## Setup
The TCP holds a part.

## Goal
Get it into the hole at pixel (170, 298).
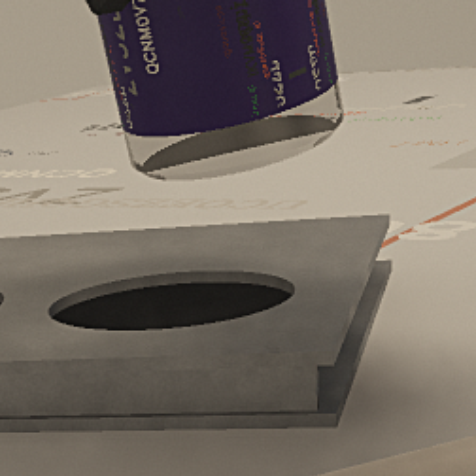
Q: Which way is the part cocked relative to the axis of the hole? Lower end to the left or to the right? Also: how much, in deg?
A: Right, 7°
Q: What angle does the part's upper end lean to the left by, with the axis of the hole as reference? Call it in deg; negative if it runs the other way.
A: 7
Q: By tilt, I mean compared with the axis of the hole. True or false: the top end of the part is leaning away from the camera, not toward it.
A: False
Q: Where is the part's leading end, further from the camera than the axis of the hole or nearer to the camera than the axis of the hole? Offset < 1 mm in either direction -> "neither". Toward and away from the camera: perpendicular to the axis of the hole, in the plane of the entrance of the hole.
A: Further
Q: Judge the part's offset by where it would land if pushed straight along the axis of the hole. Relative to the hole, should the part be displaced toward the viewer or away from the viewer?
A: Toward the viewer
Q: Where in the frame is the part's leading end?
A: (237, 146)
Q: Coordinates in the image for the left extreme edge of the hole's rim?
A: (48, 309)
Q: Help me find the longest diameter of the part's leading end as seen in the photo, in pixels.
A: 199 px
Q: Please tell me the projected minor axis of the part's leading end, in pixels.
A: 49 px
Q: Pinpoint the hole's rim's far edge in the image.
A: (170, 272)
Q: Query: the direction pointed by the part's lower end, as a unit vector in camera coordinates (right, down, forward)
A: [0.26, 0.89, 0.38]
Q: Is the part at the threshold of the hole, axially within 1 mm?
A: No
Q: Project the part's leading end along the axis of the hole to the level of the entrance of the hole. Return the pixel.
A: (245, 270)
